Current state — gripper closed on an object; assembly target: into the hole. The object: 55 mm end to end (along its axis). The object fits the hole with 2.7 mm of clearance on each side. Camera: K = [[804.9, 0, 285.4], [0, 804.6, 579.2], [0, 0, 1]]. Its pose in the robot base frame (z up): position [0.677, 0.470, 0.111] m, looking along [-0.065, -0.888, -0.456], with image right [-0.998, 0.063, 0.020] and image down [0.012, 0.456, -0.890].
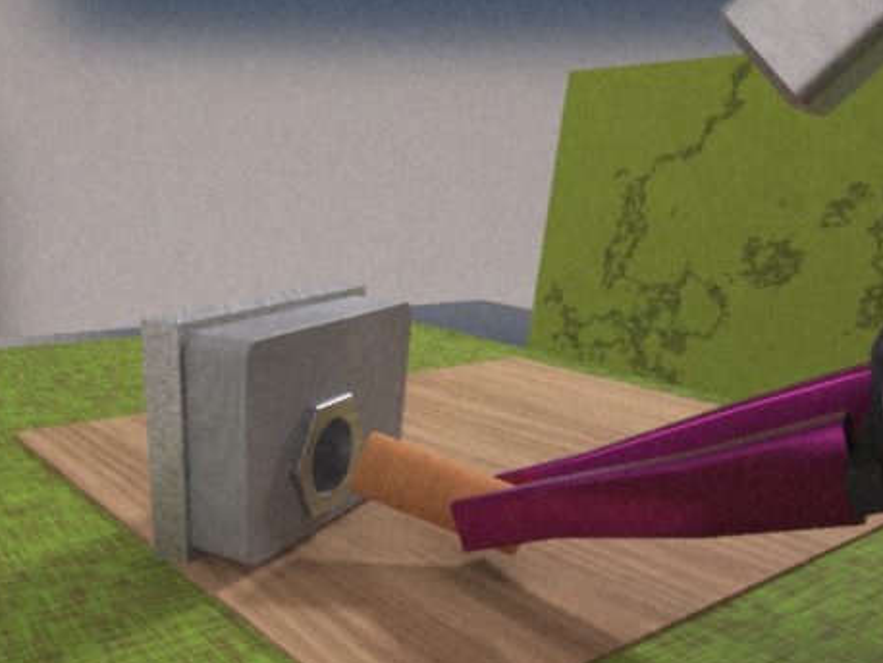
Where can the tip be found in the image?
(363, 461)
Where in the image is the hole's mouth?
(332, 456)
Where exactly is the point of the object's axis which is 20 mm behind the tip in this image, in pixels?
(422, 484)
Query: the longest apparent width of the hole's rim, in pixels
80
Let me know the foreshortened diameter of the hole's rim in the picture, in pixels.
37
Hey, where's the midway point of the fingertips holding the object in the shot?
(482, 511)
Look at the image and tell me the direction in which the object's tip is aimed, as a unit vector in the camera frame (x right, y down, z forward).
[-0.90, -0.40, 0.19]
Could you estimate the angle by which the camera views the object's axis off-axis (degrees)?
80.7
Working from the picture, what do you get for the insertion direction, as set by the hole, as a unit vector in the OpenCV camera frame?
[-0.83, -0.27, 0.49]
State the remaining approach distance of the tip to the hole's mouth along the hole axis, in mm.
10.4 mm
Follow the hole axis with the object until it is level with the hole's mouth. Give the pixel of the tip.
(335, 455)
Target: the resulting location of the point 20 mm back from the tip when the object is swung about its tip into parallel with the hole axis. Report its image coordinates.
(421, 474)
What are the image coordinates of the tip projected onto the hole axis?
(361, 463)
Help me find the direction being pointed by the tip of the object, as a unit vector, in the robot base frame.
[0.88, -0.41, 0.25]
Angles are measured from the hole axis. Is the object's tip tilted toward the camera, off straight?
Yes.
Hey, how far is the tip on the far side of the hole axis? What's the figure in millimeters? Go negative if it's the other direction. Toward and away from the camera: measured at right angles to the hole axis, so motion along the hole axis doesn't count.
1.8
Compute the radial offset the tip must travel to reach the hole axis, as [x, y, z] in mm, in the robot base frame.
[1.2, 1.5, 0.0]
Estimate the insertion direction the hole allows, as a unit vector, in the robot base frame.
[0.80, -0.61, 0.00]
